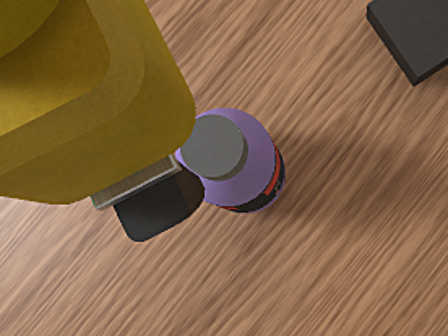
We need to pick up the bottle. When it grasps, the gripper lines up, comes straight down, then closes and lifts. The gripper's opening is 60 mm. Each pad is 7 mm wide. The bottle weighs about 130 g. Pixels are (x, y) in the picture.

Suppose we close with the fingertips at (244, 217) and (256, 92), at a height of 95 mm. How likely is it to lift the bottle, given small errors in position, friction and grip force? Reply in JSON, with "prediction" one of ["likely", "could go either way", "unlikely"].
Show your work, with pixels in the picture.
Way in: clear.
The fingers overlap it by 30 mm from their tips.
They meet a corner or a slope.
That's too steep for friction to hold.
Answer: {"prediction": "unlikely"}
